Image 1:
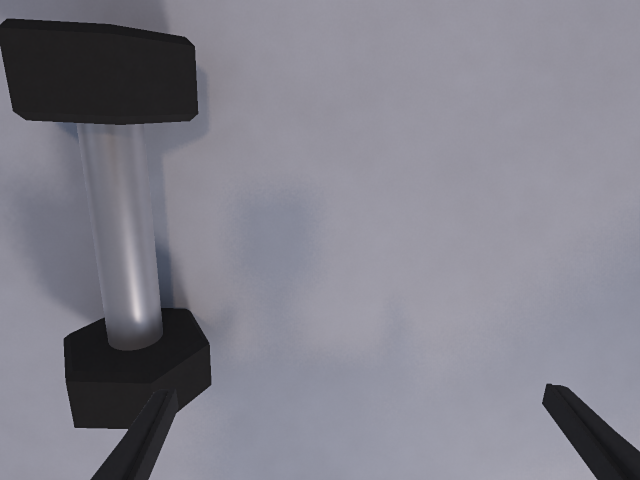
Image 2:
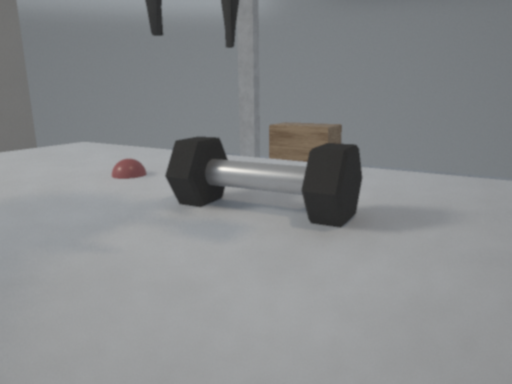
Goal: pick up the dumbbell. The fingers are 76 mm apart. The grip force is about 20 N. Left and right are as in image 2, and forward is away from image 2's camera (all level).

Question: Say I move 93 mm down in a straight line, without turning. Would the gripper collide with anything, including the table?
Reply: No
